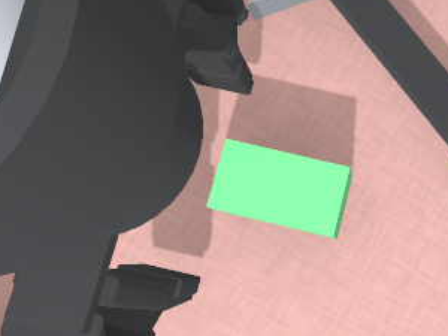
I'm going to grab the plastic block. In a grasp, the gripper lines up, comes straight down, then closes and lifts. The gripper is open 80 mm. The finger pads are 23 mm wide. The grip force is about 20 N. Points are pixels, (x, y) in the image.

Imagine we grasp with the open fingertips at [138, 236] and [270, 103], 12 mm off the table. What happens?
It slips out as the fingers close.
